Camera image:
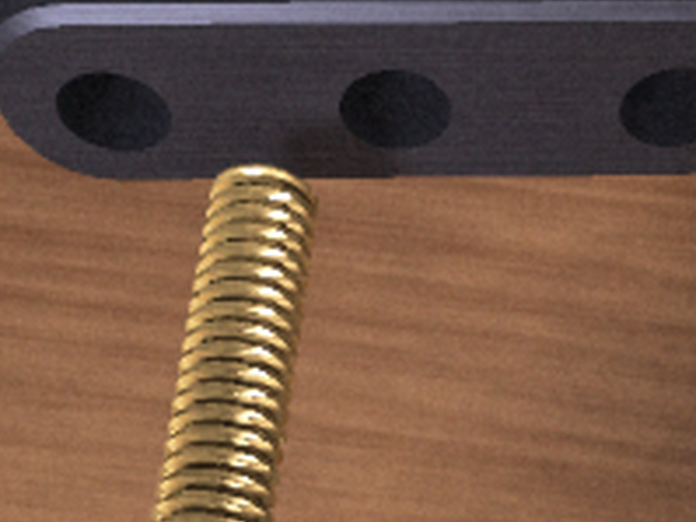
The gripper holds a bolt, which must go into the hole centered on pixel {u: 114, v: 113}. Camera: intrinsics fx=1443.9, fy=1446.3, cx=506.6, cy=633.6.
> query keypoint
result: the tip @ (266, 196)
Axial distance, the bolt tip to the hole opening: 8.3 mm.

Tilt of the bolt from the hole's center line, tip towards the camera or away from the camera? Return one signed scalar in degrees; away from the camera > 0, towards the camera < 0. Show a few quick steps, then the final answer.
If it were straight, the bolt would be seen about 52° from end-on
It's seen about 53° from end-on
Its tail end leans 53 - 52 = 1° away from the camera, so its tip points towards the camera
Answer: -1
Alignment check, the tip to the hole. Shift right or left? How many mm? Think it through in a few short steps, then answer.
Tip at (266, 196), hole at (114, 113)
Gap along the axis ≈ 8.3 mm
Pushed straight in, it lands at (270, 104)
Its miss has a component of 155.9 px right
Scale that way ≈ 13.82 px/mm
Offset = 155.9 / 13.82 = 11.3 mm
Answer: left, 11.3 mm
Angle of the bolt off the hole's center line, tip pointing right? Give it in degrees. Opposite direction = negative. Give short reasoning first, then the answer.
Tip at (266, 196)
20 mm back along its center line: (226, 440)
If it were straight, that would be at (253, 439)
The difference has a component of 26.3 px left
At about 15.1 px/mm, that's 26.3 / 15.1 = 1.7 mm
Its tail end leans asin(1.7 / 20) = 5° that way, so its tip points right
Answer: +5
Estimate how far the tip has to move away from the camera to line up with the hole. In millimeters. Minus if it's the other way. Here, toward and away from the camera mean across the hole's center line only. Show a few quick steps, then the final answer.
Tip at (266, 196), hole at (114, 113)
Gap along the axis ≈ 8.3 mm
Pushed straight in, it lands at (270, 104)
Its miss has a component of 33.3 px towards the camera
Scale that way ≈ 9.23 px/mm
Offset = 33.3 / 9.23 = 3.6 mm
Answer: +3.6
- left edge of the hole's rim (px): (55, 104)
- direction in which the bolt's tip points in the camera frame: [0.07, -0.93, 0.36]
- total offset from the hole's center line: 11.8 mm
